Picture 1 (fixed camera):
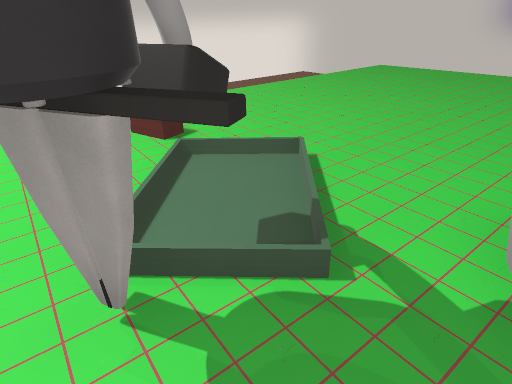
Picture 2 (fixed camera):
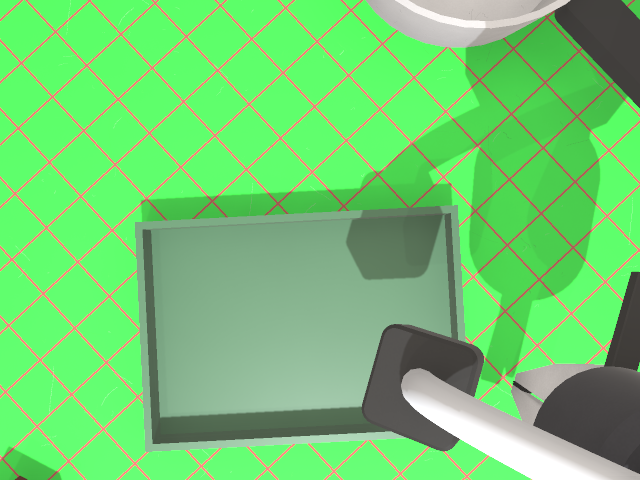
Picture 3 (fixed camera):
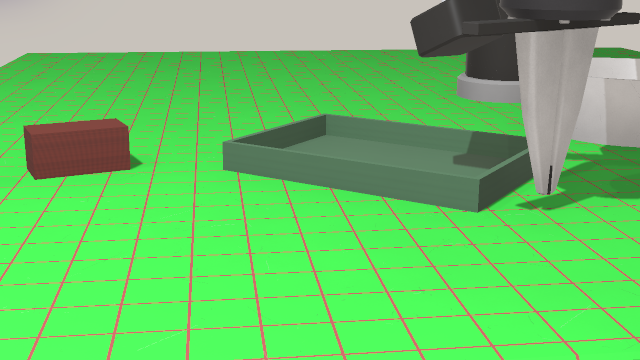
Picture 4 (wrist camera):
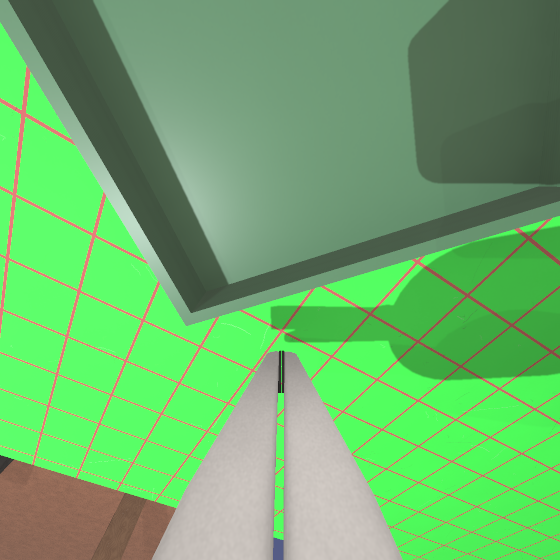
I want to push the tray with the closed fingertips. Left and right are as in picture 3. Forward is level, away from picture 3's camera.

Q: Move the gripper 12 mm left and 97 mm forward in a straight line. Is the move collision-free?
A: No
